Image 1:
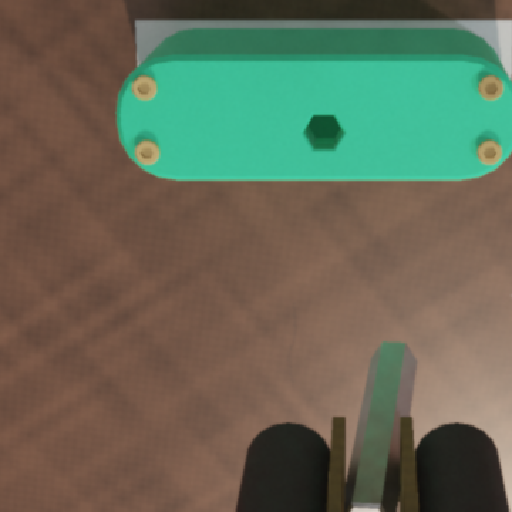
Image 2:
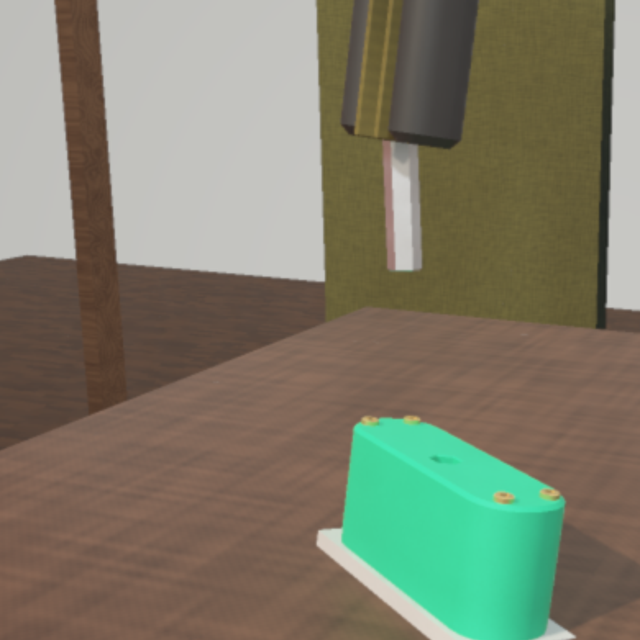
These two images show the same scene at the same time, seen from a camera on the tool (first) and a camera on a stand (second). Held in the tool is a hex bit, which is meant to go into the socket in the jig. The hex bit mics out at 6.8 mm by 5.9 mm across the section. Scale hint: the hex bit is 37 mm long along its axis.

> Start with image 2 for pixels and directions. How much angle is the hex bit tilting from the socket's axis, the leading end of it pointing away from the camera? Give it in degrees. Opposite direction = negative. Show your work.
If it were straight, the hex bit would be seen about 84° from end-on
It's seen about 86° from end-on
Its back end leans 86 - 84 = 2° away from the camera, so its leading end points towards the camera
=> -2
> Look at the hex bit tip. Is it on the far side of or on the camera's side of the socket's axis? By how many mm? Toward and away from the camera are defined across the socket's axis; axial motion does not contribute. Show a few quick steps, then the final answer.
Image 2: leading end at x=404, y=270, socket at x=445, y=459
Image 1: leading end at x=394, y=358, socket at x=323, y=132
Let g be the gap along the axis, d the offset away from image 2's camera, and s the offset to the right in image 2
s ≈ -13.4 mm
In image 2 it looks 36.2 mm out along the axis: 0.96 g + 0.26 d + 0.01 s = 36.2
In image 1 it looks 15.3 mm across the axis (right is positive): -0.93 d + 0.37 s = 15.3
Solving: g = 43.7 mm, d = -21.8 mm
=> camera's side, 21.8 mm
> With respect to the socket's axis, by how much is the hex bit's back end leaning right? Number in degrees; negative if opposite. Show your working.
Leading end at x=404, y=270
20 mm back along its center line: x=401, y=169
If it were straight, that would be at x=417, y=170
The difference has a component of 16.1 px left
At about 5.15 px/mm, that's 16.1 / 5.15 = 3.1 mm
Its back end leans asin(3.1 / 20) = 9° that way, so its leading end points right
=> -9
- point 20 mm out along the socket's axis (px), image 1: x=318, y=163
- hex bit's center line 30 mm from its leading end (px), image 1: x=372, y=489
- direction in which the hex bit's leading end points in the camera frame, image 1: [0.11, -0.34, 0.94]
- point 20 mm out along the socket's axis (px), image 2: x=457, y=373
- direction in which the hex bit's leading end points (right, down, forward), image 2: [0.02, 0.99, 0.14]
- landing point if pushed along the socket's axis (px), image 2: x=379, y=480
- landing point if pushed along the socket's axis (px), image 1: x=390, y=254
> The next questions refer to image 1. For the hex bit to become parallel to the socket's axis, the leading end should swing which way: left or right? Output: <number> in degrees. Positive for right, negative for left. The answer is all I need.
-6
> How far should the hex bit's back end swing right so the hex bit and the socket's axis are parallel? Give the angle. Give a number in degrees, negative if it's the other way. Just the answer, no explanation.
+6
